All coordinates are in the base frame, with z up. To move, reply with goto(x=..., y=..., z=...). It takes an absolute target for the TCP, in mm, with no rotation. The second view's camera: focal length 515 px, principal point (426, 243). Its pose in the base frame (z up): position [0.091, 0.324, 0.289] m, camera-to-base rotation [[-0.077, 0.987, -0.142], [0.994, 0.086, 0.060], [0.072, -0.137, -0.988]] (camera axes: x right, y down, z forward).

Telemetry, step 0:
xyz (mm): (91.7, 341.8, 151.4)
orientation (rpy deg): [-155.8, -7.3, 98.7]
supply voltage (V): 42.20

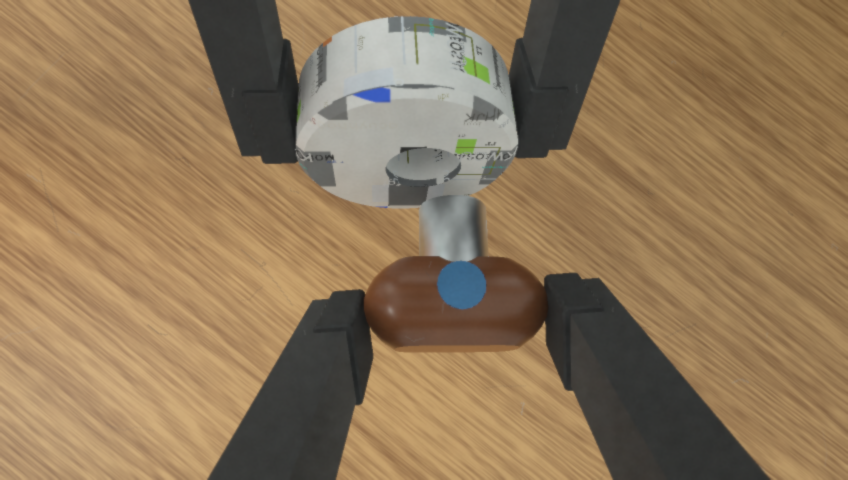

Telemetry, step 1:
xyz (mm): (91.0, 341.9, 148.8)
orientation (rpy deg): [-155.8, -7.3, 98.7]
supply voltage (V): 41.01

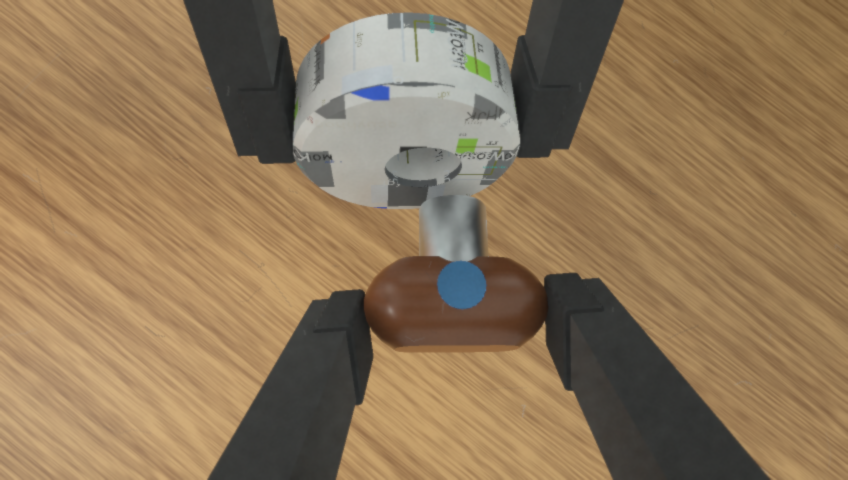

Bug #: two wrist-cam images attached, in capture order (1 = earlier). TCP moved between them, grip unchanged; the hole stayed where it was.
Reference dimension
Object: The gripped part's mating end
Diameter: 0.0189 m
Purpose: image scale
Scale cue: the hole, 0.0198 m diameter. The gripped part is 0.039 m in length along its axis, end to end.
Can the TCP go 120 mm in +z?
goto(x=91.0, y=341.9, z=268.8)
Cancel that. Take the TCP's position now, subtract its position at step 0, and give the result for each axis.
(-0.7, 0.1, -2.6)
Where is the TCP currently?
(91.0, 341.9, 148.8)
